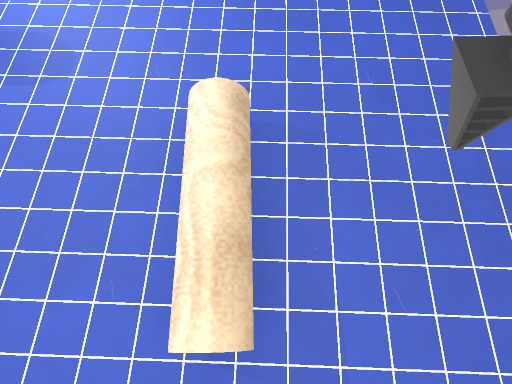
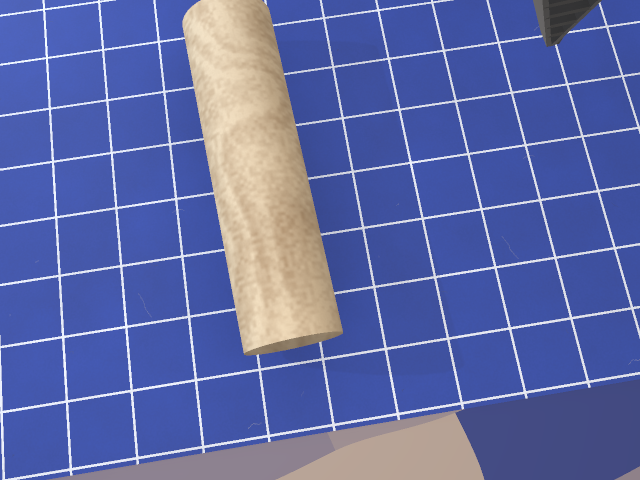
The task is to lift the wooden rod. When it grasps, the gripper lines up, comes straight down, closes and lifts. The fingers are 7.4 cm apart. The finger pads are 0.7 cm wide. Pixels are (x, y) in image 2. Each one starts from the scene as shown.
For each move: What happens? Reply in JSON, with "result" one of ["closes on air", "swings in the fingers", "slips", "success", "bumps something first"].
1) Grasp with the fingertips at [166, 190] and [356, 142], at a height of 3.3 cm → {"result": "slips"}
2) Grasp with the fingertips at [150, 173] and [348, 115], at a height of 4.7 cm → {"result": "closes on air"}
